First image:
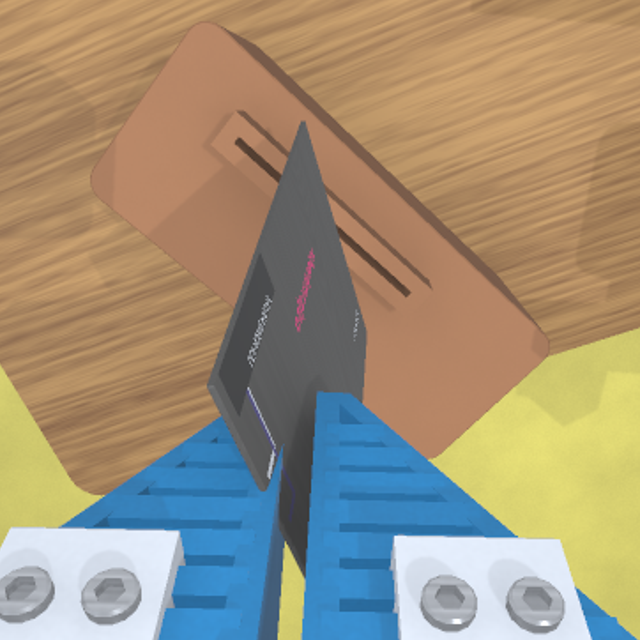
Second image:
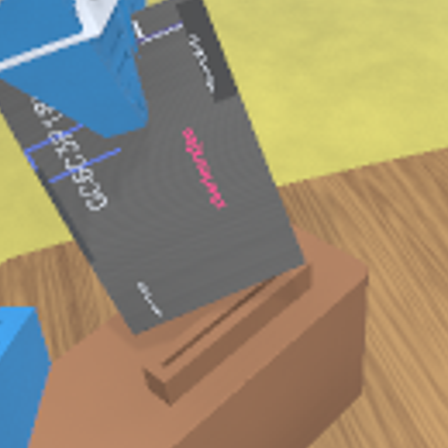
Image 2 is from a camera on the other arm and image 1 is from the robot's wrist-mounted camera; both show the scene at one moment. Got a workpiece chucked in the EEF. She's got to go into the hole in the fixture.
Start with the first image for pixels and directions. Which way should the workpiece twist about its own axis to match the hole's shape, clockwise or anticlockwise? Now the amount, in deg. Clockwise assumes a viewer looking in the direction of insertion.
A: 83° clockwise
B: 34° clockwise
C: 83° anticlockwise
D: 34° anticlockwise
D
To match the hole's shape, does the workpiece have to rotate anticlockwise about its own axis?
yes
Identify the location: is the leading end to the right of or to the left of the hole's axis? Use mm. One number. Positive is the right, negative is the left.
2.8
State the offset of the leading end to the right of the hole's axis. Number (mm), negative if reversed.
2.8
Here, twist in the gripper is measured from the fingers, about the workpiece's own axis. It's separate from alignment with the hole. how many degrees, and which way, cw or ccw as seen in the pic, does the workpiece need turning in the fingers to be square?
17° cw
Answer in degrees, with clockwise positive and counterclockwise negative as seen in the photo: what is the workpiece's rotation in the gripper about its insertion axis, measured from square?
-17°
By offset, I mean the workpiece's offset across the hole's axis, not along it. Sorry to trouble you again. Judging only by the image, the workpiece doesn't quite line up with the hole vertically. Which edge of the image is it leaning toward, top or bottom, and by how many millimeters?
Bottom, 2.5 mm
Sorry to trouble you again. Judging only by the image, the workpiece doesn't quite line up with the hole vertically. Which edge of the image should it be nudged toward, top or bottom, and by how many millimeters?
Top, 2.5 mm
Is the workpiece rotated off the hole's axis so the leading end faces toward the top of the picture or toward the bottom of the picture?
up
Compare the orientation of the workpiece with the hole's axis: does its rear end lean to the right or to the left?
left
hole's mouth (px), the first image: [326, 220]
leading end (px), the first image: [337, 238]
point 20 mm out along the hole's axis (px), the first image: [322, 237]
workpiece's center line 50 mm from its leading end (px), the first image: [316, 372]
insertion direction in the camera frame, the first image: [0.02, -0.41, 0.91]
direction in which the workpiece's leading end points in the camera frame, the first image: [0.07, -0.64, 0.77]
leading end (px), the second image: [219, 299]
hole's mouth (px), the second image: [230, 311]
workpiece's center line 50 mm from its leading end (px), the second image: [148, 157]
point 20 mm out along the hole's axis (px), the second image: [224, 261]
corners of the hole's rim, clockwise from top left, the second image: [161, 363], [288, 261], [293, 264], [166, 367]
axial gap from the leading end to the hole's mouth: 8.1 mm
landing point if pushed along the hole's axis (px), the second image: [221, 318]
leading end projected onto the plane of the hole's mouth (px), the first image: [338, 231]
